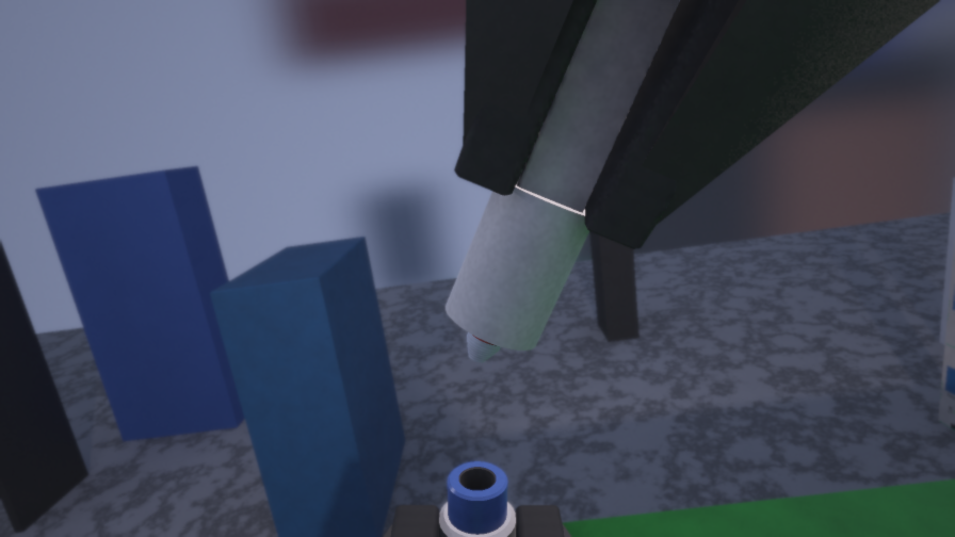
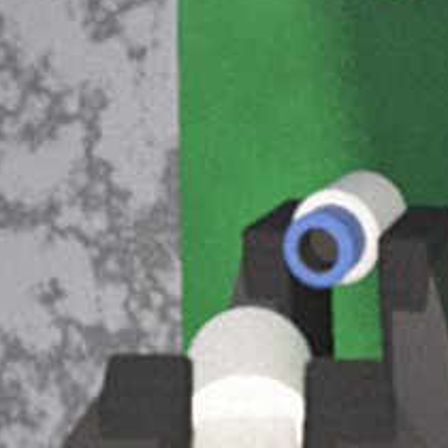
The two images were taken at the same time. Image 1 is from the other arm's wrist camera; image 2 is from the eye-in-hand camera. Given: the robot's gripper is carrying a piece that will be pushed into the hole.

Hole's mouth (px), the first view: [477, 478]
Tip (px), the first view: [476, 358]
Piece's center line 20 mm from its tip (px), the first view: [531, 230]
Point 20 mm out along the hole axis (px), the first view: [477, 367]
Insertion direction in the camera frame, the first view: [0.00, 0.97, 0.25]
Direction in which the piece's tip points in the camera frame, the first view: [-0.37, 0.89, 0.25]
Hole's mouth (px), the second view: [317, 250]
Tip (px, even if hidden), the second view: [249, 353]
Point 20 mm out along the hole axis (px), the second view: [262, 291]
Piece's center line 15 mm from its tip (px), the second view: [247, 408]
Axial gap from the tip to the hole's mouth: 24.1 mm
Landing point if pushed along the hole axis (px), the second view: [317, 293]
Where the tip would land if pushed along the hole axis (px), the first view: [476, 501]
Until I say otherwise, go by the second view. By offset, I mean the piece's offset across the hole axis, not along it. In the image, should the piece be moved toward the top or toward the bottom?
Top
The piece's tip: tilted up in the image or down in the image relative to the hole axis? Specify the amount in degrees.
0 degrees
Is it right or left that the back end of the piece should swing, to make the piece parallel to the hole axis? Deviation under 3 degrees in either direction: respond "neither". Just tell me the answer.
Left
